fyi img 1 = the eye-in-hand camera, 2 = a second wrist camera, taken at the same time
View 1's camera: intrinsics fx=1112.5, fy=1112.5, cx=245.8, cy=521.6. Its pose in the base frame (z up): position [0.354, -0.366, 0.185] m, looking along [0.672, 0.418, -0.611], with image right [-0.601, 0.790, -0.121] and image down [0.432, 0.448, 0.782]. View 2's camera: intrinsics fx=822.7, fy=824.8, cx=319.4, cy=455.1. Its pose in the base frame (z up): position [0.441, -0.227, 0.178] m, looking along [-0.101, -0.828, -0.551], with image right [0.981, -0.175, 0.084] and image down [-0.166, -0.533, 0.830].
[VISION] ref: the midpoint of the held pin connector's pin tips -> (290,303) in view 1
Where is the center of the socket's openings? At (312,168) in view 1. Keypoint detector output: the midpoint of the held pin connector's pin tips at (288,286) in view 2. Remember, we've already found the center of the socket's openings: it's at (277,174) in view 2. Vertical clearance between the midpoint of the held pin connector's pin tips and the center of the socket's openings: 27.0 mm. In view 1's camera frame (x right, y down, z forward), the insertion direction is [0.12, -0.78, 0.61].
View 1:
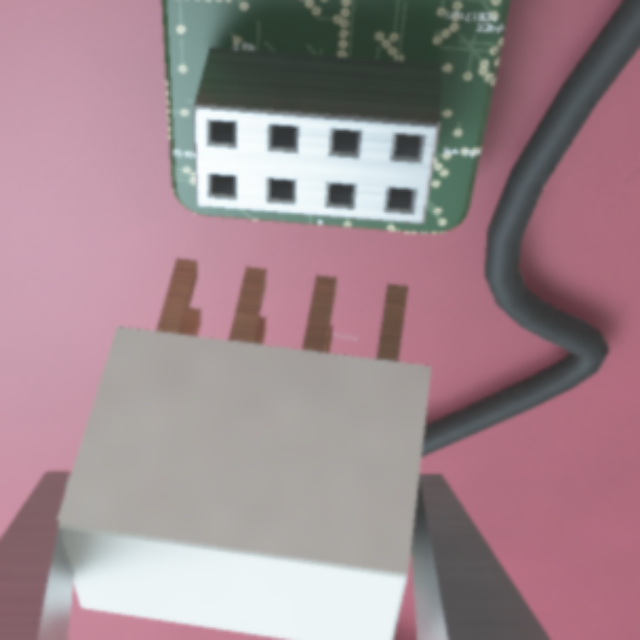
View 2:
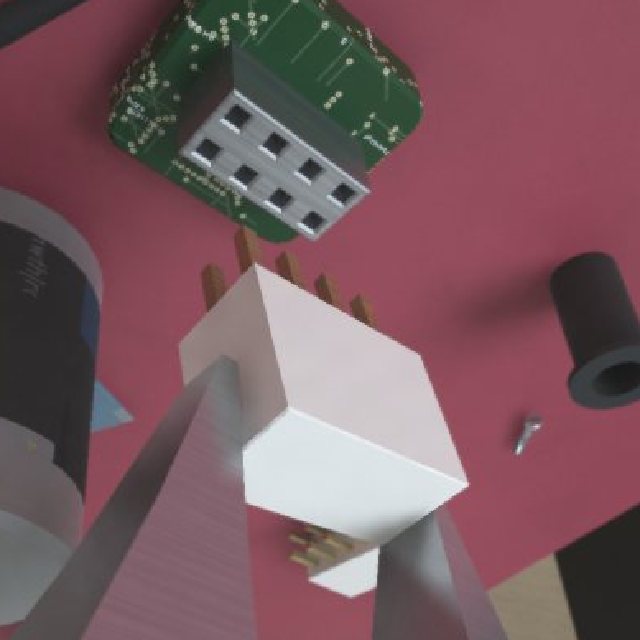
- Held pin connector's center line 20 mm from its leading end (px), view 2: (313,381)
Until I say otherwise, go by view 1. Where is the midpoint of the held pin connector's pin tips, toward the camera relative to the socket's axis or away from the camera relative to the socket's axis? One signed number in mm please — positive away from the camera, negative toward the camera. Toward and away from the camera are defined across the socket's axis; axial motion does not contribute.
0.0
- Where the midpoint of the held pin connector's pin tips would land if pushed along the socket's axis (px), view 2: (278,175)
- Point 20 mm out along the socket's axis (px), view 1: (298,265)
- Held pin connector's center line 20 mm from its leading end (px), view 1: (261,441)
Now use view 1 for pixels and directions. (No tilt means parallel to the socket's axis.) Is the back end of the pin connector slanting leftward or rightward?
It slants leftward.
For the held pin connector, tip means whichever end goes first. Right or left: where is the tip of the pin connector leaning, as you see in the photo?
right
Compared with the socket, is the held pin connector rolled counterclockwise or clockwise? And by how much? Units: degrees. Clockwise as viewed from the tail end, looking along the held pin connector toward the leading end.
0°
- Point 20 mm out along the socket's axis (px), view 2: (284,254)
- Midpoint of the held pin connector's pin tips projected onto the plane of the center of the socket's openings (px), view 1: (310,167)
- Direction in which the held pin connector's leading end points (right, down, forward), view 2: [-0.20, -0.79, 0.58]
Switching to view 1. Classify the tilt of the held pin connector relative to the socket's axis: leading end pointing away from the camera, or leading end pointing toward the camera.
Toward
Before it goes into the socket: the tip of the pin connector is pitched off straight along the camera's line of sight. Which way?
Toward the lens
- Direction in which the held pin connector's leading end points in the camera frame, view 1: [0.17, -0.84, 0.51]
